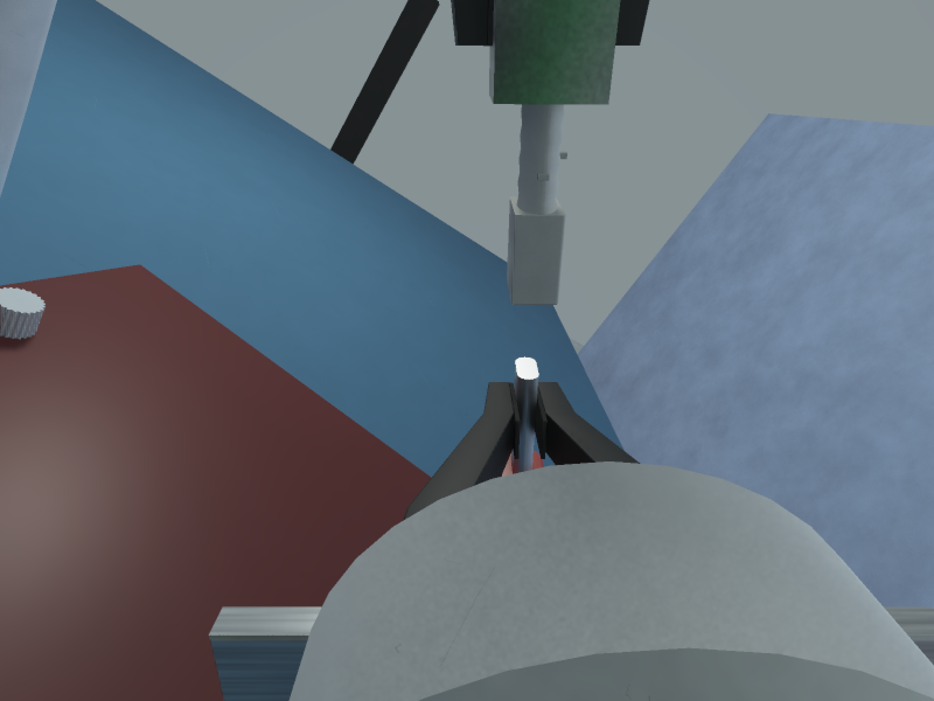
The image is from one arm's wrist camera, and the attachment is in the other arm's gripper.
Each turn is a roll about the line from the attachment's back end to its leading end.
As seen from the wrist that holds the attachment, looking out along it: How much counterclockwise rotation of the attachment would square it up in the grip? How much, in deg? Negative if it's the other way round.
4
